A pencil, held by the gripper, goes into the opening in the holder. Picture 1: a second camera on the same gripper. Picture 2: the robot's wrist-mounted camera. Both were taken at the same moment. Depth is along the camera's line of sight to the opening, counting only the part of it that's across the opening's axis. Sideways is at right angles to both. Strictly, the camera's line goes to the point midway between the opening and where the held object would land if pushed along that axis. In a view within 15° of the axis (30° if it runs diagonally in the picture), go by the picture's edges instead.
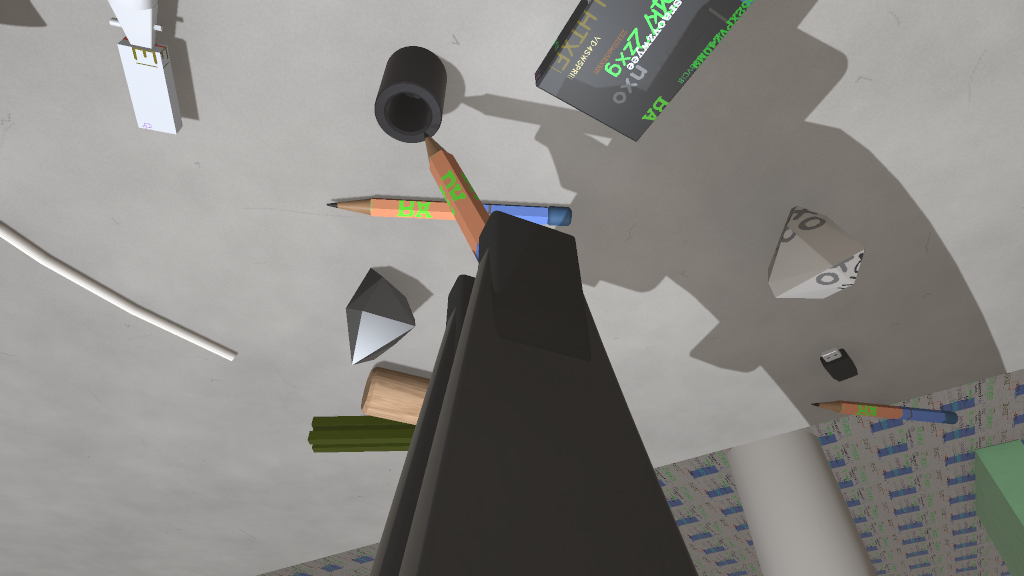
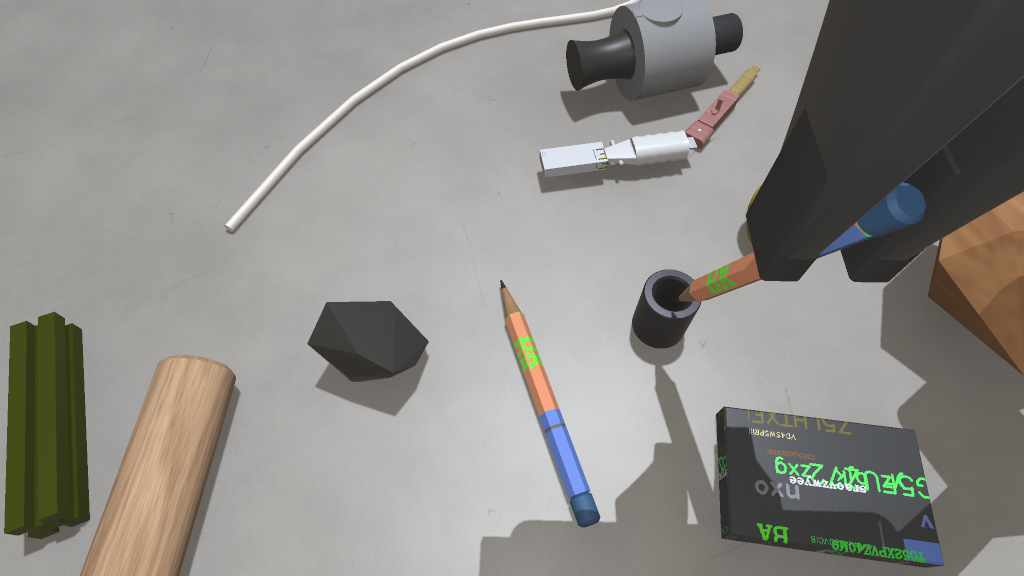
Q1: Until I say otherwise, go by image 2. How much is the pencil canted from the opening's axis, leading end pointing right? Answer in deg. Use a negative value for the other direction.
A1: -17

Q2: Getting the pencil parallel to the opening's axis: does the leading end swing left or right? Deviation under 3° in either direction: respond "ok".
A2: Right

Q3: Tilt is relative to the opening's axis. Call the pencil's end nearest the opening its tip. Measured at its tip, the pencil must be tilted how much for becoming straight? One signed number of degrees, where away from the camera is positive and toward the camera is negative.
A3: -11°

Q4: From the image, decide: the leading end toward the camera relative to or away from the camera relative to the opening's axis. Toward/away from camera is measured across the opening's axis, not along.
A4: Toward

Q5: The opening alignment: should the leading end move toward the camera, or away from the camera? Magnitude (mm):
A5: Away, 5.5 mm
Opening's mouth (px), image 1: (408, 114)
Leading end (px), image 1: (424, 133)
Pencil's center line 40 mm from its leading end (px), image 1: (467, 208)
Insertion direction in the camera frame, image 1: [-0.02, -0.72, 0.69]
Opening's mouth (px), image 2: (672, 293)
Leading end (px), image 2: (676, 300)
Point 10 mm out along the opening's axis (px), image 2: (679, 278)
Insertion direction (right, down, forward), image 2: [0.02, 0.50, 0.87]
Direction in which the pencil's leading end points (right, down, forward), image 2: [-0.14, 0.20, 0.97]
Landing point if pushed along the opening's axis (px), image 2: (672, 308)
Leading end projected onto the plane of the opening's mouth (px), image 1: (426, 123)
